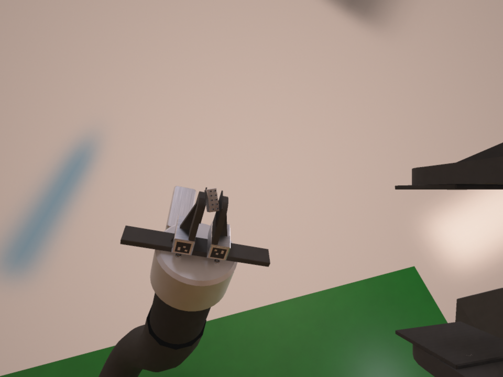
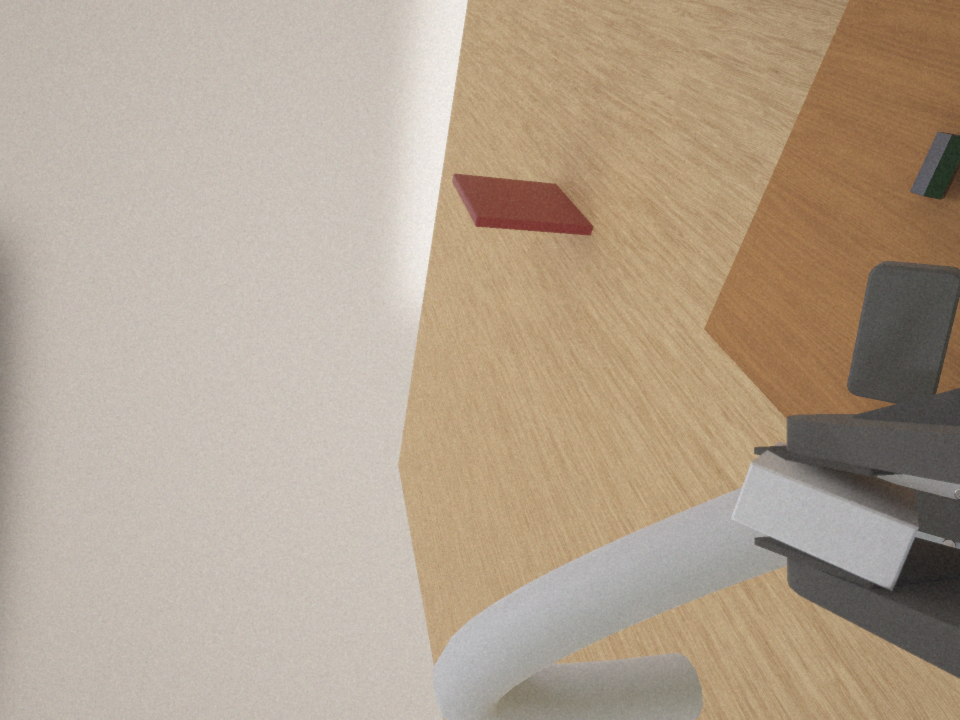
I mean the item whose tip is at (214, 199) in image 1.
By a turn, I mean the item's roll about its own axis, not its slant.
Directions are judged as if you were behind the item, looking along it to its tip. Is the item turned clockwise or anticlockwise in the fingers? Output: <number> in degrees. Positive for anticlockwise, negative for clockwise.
-19

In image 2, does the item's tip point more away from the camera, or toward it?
Away

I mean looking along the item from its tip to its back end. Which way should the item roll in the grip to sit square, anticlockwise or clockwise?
Clockwise

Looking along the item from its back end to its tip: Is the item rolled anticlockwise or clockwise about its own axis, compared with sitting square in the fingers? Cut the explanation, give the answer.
Clockwise
